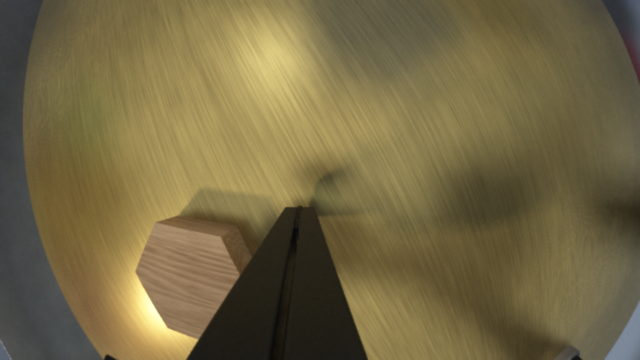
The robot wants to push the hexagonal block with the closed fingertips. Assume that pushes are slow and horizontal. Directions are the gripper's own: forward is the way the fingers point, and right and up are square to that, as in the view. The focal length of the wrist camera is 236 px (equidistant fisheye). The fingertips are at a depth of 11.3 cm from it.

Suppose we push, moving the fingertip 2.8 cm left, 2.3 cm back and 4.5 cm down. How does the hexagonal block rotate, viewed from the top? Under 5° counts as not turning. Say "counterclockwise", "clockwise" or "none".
clockwise

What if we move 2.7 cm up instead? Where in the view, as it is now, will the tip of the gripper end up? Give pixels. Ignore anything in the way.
(297, 168)
